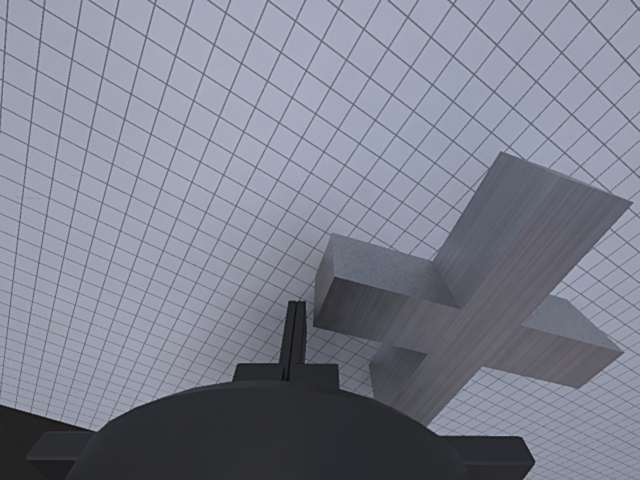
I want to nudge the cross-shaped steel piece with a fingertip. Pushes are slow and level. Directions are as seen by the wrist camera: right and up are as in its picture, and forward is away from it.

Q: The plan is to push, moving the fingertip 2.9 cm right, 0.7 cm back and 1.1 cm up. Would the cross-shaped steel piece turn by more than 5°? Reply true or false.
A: true

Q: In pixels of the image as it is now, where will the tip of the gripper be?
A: (374, 291)

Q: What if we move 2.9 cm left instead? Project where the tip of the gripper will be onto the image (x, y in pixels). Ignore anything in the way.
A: (226, 316)

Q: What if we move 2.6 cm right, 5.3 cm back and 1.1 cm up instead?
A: (397, 328)

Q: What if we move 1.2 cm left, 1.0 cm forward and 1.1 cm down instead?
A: (271, 334)
